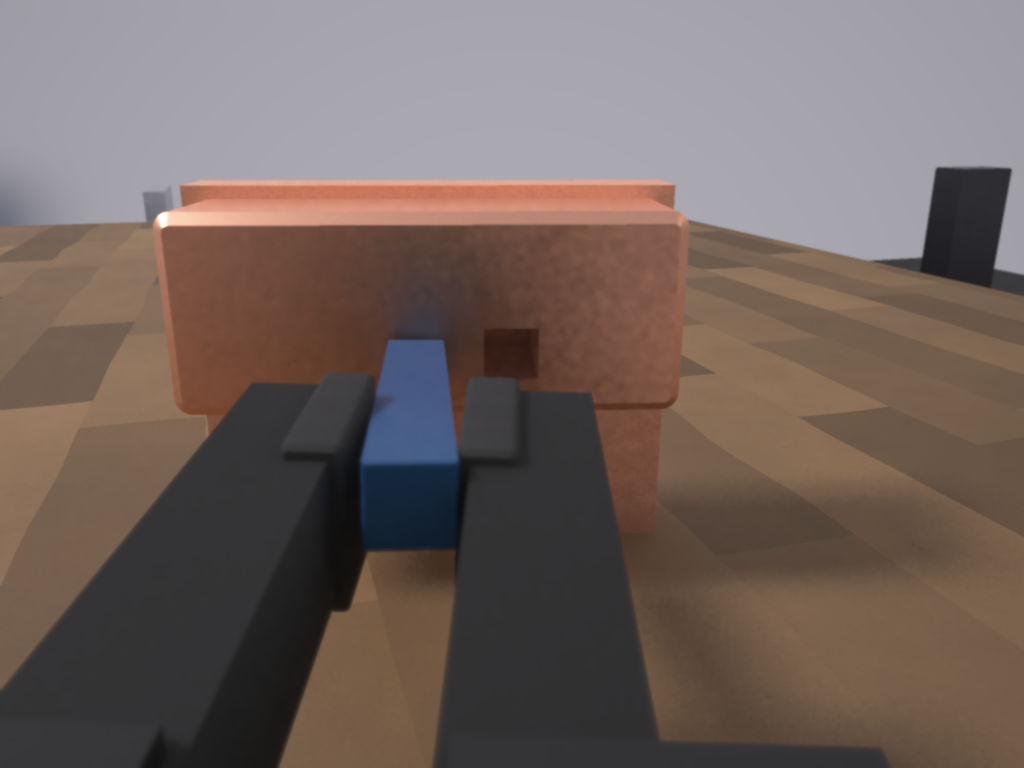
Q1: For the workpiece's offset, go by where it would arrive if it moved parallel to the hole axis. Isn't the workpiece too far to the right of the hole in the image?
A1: No

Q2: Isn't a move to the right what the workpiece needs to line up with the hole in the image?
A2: Yes

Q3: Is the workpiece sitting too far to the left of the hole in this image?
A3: Yes

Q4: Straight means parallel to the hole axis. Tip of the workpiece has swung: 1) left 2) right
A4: 1

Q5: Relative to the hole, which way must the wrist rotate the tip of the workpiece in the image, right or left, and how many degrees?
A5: Right, 3 degrees

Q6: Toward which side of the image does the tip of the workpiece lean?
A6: Left

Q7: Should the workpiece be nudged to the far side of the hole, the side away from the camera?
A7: No

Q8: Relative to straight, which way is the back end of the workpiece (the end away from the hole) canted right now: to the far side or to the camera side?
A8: Camera side

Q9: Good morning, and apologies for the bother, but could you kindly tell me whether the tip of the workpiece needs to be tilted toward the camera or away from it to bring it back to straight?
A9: Toward

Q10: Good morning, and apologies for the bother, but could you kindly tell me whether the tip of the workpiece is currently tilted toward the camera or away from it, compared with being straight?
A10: Away
